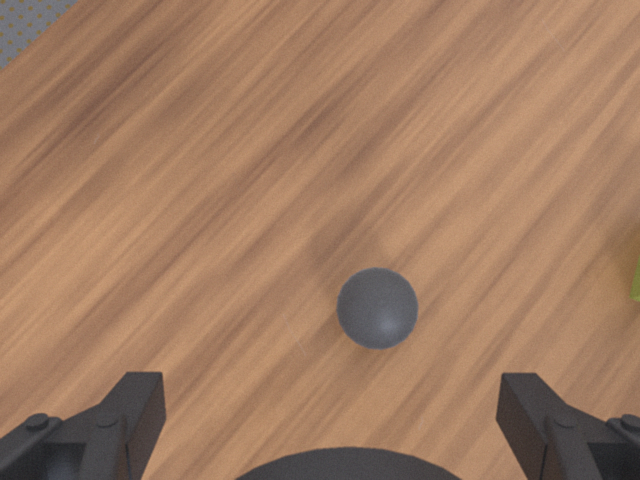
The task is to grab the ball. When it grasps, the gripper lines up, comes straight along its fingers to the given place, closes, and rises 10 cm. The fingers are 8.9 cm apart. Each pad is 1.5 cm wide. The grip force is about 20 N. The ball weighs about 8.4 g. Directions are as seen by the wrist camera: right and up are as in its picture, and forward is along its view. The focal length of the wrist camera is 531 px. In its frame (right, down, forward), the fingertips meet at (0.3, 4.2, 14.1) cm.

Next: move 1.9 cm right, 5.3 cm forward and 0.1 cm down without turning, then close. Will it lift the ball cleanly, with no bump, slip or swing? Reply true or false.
false

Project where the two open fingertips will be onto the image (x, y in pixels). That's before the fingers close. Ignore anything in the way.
(259, 355) and (502, 356)
